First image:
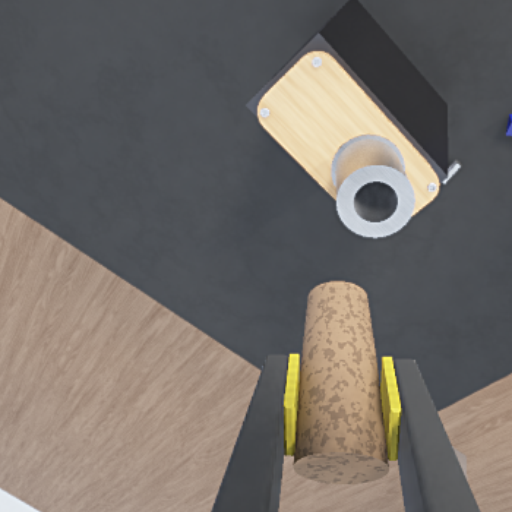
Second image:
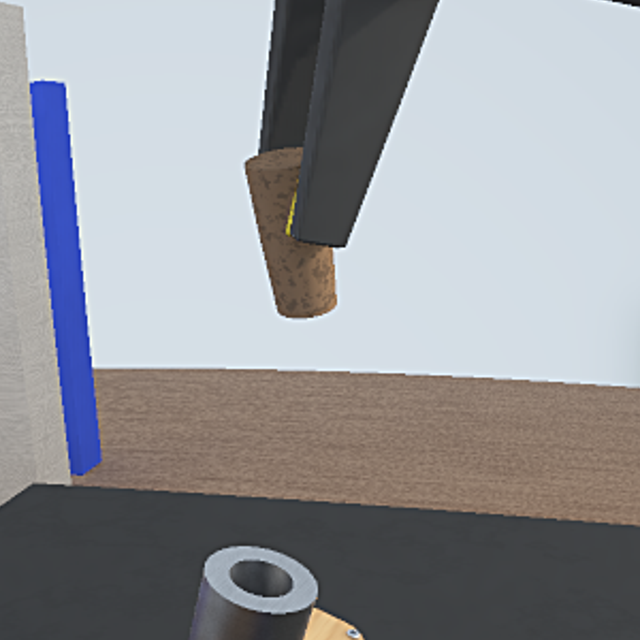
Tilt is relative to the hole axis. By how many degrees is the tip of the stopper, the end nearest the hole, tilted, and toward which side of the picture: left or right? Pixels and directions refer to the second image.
19° to the right
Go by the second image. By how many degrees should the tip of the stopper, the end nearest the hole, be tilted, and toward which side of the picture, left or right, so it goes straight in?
19° to the left
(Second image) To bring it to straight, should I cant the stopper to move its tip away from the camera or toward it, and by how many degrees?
Tip toward the camera, 10°
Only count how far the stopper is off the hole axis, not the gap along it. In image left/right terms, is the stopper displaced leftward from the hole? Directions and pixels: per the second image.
Yes
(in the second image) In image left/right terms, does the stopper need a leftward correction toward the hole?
No
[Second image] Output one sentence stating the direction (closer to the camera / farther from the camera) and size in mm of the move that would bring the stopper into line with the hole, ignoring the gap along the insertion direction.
Move it 15.4 mm closer to the camera.
